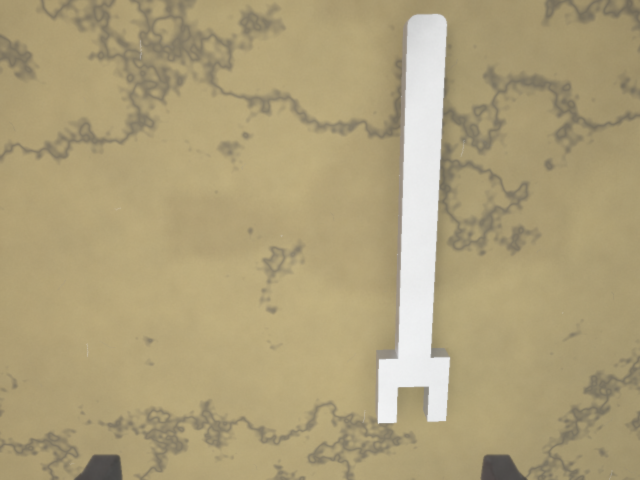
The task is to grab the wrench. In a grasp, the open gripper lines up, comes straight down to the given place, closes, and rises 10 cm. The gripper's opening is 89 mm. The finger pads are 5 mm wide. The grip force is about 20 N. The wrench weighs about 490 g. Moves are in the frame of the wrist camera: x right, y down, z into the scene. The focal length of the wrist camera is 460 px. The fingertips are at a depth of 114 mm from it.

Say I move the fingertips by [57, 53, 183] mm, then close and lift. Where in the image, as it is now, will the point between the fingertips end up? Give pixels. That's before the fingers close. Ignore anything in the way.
[401, 408]

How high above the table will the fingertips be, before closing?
6 mm

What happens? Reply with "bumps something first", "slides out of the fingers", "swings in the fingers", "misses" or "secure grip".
swings in the fingers

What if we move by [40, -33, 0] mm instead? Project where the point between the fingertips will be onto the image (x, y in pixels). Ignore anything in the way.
[463, 334]

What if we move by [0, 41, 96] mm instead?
[311, 453]
